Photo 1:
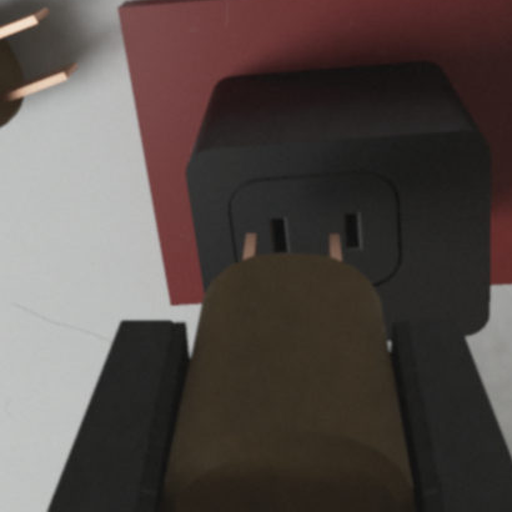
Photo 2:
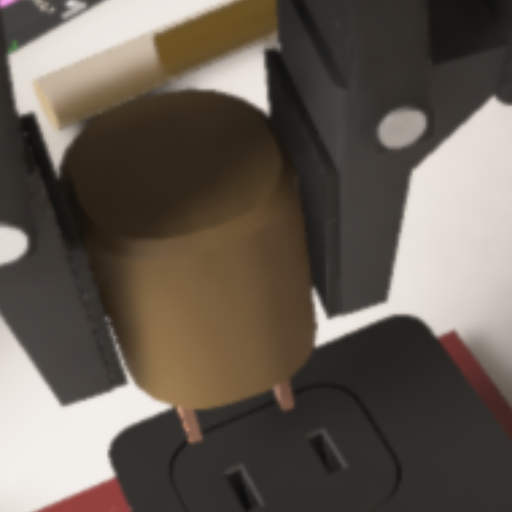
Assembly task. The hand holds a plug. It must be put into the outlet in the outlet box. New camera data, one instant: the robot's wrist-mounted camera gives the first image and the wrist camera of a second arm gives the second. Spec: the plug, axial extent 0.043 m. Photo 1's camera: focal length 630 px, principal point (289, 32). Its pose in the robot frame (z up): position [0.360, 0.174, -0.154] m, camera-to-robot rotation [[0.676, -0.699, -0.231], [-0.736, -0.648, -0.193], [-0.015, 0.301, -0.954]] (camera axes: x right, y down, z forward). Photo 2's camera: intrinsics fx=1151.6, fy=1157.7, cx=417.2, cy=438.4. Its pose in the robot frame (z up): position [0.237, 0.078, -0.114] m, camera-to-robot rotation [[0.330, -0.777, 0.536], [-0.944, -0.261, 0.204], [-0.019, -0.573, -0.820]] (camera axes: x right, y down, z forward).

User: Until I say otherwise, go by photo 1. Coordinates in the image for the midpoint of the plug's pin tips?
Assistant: (292, 249)
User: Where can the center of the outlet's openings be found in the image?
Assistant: (316, 234)
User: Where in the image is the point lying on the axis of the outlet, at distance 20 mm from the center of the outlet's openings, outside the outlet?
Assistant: (319, 319)
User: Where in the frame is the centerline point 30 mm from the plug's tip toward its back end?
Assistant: (290, 421)
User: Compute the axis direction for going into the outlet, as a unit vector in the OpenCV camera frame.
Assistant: [0.01, -0.30, 0.95]
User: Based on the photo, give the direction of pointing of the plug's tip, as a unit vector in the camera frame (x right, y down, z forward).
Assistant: [0.01, -0.30, 0.95]
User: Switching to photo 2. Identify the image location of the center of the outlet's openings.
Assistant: (285, 469)
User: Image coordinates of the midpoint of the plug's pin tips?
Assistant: (236, 408)
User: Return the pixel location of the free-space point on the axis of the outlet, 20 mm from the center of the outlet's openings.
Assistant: (266, 381)
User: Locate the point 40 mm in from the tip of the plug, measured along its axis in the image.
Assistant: (179, 181)
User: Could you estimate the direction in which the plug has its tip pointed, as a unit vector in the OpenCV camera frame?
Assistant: [0.02, 0.57, 0.82]
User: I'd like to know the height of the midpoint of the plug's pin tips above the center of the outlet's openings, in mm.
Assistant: 10.6 mm
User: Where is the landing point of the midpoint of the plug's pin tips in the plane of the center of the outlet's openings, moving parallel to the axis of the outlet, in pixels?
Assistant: (247, 453)
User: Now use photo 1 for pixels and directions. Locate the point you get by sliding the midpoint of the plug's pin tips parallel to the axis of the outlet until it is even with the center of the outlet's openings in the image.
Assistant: (293, 210)
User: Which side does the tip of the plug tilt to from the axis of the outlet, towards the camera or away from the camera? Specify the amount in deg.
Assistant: 0°
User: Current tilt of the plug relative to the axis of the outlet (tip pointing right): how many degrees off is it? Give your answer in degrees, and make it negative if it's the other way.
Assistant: 0
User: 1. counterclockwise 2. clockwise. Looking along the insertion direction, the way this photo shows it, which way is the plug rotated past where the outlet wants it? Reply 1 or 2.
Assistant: 2
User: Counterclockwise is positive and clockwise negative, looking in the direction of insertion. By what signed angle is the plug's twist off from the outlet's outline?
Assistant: -5°
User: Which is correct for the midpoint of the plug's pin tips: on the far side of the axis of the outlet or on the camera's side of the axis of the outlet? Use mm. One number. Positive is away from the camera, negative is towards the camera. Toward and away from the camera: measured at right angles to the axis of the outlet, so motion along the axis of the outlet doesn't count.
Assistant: -4.8
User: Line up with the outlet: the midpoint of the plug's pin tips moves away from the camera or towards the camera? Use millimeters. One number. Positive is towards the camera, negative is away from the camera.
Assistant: -4.8
